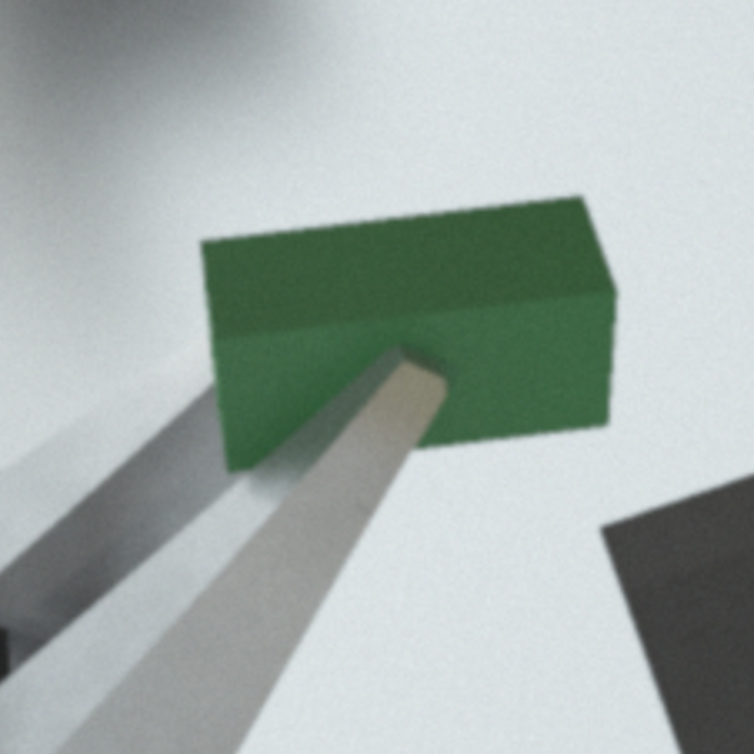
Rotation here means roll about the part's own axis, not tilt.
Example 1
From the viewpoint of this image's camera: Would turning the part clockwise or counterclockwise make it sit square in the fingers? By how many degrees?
2° counterclockwise
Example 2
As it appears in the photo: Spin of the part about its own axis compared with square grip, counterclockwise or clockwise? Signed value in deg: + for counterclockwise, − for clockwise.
-2
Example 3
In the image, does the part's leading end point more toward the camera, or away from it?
toward
